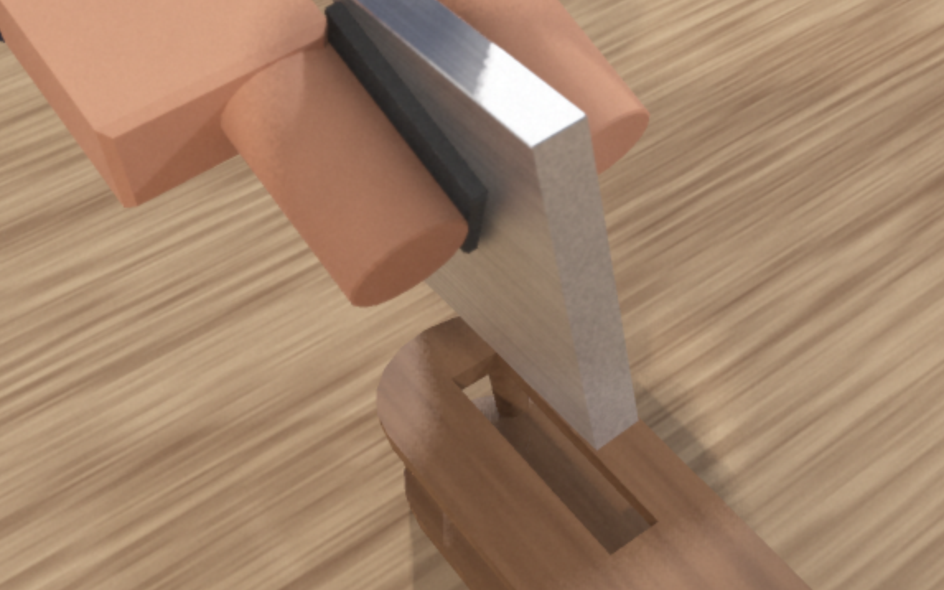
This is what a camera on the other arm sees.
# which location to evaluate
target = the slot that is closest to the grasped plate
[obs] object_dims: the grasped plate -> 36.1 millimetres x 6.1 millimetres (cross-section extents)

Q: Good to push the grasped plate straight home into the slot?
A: Yes. It's lined up and straight, so slide it straight in.
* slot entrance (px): (550, 446)
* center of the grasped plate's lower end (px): (526, 348)
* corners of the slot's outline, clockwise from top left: (451, 378), (497, 351), (658, 521), (610, 555)
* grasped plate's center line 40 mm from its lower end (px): (460, 93)
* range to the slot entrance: 17.9 cm
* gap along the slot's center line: 19.9 mm
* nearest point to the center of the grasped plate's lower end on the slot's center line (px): (529, 347)
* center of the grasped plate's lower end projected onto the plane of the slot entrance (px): (546, 447)
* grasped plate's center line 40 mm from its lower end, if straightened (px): (470, 84)
